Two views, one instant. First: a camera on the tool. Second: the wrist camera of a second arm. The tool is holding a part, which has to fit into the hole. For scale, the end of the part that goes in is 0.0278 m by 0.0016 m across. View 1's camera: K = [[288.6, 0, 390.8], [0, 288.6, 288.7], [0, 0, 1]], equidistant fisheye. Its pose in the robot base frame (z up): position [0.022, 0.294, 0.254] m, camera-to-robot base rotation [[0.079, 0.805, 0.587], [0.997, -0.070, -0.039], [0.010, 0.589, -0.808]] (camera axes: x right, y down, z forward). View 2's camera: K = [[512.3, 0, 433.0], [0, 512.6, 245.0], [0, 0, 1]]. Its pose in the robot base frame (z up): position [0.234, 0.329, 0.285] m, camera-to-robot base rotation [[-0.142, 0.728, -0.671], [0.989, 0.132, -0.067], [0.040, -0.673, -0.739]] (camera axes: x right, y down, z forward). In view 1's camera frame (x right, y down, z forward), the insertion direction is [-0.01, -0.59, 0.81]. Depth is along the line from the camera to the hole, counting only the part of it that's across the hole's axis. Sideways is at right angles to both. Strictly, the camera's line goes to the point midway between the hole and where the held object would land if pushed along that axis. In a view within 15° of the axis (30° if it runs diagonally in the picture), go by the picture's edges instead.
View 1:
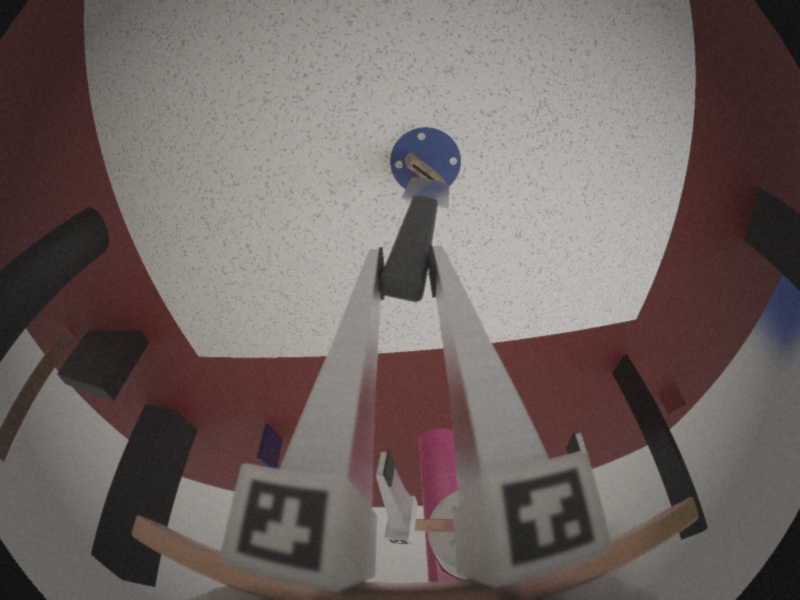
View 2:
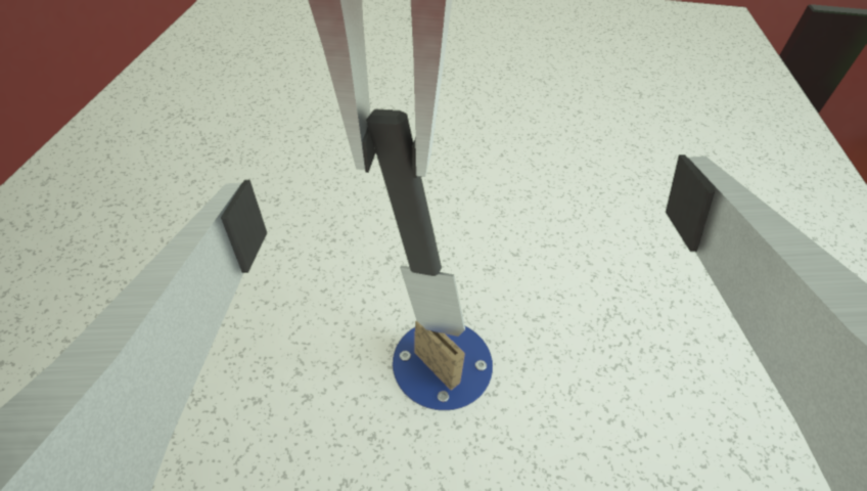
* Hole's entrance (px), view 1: (427, 176)
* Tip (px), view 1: (431, 179)
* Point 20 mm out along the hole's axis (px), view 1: (431, 182)
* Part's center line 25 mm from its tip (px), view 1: (428, 189)
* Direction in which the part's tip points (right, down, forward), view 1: [0.19, -0.59, 0.79]
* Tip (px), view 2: (442, 332)
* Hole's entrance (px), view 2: (439, 336)
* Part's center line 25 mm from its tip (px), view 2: (435, 305)
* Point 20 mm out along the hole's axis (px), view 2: (441, 316)
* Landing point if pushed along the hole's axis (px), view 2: (441, 339)
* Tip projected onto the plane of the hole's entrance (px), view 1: (429, 177)
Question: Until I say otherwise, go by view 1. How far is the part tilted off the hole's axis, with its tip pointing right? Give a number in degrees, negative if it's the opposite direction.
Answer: 10.4
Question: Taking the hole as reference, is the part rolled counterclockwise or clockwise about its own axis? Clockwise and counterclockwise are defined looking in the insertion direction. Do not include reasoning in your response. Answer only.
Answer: Counterclockwise
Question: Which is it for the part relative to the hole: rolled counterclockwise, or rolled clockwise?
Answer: Counterclockwise
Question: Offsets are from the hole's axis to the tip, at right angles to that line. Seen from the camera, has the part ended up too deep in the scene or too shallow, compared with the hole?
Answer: Too deep
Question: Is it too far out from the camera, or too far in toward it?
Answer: Too far out from the camera, 1.9 mm.
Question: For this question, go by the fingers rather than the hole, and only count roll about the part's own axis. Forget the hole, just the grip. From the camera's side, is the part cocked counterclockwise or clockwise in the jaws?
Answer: clockwise
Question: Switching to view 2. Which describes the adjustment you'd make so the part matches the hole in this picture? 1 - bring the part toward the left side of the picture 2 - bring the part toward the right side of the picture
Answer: 1
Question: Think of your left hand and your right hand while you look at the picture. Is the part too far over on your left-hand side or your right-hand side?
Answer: It's too far over on the right-hand side.
